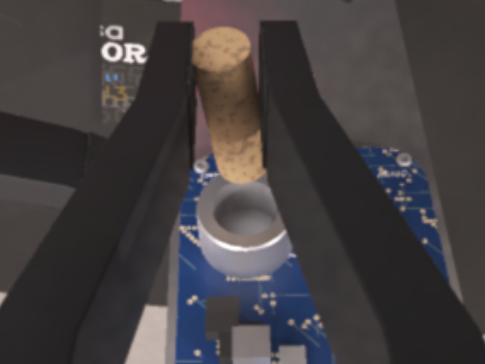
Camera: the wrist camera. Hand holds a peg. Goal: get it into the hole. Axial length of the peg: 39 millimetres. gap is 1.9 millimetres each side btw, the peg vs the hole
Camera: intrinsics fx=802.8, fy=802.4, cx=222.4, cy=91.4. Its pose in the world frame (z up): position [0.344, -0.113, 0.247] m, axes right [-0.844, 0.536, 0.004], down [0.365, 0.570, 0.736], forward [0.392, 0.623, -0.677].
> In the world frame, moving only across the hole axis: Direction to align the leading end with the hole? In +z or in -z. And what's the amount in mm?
+z, 6 mm
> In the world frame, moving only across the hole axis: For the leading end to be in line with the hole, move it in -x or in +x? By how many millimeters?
0 mm
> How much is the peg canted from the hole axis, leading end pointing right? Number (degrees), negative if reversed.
6
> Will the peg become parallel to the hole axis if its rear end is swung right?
yes
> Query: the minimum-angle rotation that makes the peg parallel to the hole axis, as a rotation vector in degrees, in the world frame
[1, 0, -6]
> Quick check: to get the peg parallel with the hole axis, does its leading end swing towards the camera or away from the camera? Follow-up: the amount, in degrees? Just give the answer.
towards, 1°
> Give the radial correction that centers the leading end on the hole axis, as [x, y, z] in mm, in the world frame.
[-0.1, 0.0, 5.9]
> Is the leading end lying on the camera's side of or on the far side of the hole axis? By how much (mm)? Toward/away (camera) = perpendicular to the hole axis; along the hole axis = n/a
far side, 6 mm
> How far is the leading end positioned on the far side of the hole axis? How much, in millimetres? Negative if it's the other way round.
6
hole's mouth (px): (245, 206)
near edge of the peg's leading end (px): (244, 183)
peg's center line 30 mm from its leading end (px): (225, 78)
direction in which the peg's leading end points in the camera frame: [0.14, 0.66, 0.74]
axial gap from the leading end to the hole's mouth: 11 mm
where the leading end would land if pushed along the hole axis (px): (244, 187)
